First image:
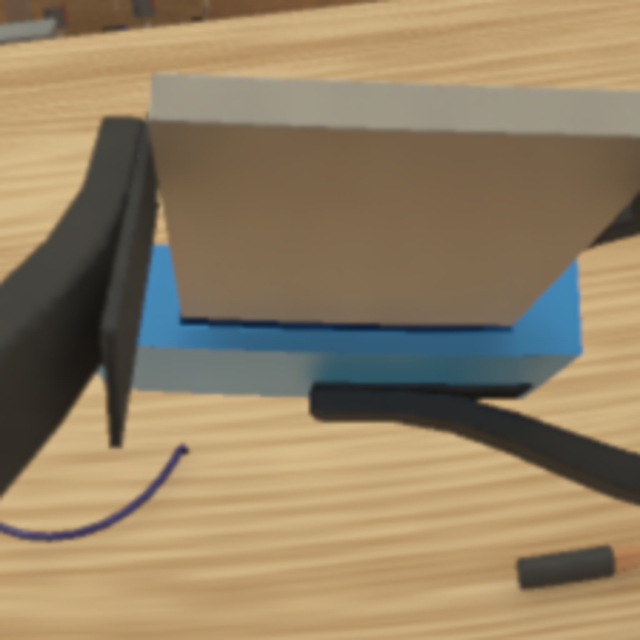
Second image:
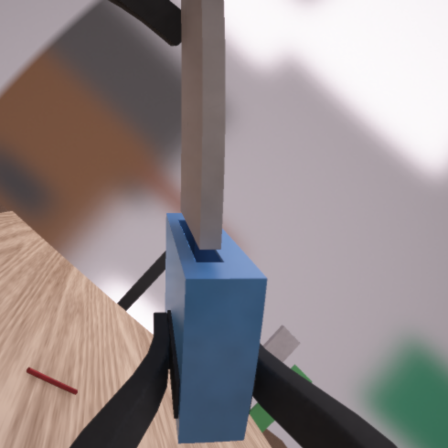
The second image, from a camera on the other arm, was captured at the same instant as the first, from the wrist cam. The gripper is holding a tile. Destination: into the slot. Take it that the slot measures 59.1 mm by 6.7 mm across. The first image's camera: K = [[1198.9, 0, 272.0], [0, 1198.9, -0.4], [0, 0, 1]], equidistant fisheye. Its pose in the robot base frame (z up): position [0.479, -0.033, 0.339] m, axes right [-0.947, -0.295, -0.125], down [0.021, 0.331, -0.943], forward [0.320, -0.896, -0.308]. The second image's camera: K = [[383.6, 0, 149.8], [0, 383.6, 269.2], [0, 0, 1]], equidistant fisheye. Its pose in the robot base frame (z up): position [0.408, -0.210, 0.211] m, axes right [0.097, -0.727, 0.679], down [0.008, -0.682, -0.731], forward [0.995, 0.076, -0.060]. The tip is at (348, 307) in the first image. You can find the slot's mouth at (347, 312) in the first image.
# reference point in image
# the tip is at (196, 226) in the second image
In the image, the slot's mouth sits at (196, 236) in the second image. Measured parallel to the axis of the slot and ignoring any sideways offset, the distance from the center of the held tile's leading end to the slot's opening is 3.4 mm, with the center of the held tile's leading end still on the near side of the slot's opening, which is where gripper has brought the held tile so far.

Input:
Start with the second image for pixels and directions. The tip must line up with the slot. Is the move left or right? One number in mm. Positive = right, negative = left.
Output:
0.0
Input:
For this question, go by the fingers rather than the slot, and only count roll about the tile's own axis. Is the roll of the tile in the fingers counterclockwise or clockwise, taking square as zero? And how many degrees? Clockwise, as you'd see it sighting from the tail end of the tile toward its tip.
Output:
1° clockwise
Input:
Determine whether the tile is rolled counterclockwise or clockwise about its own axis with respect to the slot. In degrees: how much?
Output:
0°
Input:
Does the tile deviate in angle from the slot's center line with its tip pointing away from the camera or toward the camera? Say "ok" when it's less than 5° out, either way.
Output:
ok
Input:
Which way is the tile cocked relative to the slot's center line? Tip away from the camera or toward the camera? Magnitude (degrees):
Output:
1° away
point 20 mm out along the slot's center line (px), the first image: (357, 283)
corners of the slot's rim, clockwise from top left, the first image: (181, 288), (510, 296), (511, 332), (179, 324)
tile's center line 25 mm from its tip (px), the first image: (363, 269)
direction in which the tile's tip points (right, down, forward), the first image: [-0.03, 0.47, 0.88]
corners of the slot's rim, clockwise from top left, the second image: (178, 220), (195, 220), (222, 262), (197, 262)
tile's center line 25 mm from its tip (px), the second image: (198, 149)
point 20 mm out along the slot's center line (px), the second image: (197, 175)
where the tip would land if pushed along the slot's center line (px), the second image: (196, 236)
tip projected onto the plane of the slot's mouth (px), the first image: (347, 312)
